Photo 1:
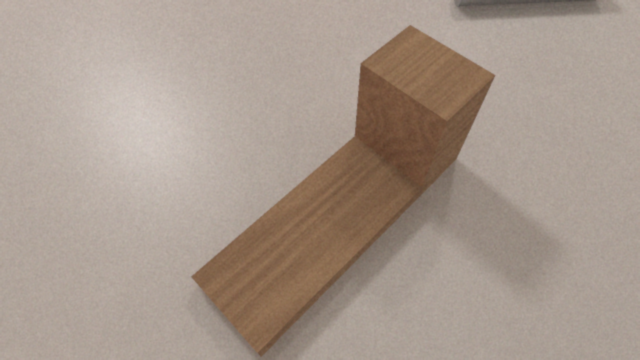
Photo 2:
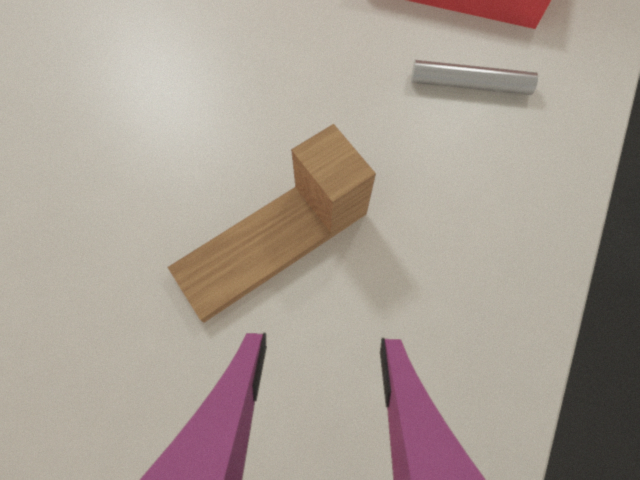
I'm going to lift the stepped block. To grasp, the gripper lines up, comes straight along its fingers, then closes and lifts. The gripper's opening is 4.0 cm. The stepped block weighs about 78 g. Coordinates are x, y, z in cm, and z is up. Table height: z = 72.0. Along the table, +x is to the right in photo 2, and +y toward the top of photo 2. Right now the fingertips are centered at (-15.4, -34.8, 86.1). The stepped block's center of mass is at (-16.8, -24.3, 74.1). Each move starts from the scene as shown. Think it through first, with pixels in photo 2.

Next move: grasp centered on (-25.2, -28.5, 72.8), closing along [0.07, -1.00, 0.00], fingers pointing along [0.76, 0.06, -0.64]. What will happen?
Open fingertips: (176, 247) and (174, 304)
Their height above the table: 0.8 cm
Way in: clear.
The fingers overlap it by 0.5 cm from their tips.
They meet a corner or a slope.
That's too steep for friction to hold.
Answer: It slips out as the fingers close.

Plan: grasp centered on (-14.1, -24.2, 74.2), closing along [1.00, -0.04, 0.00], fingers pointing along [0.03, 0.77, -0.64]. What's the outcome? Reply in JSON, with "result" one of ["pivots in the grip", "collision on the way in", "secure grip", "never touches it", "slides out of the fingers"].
Open fingertips: (311, 206) and (371, 209)
Their height above the table: 2.2 cm
Way in: clear.
The fingers overlap it by 2.0 cm from their tips.
They meet a corner or a slope.
That's too steep for friction to hold.
Answer: {"result": "slides out of the fingers"}
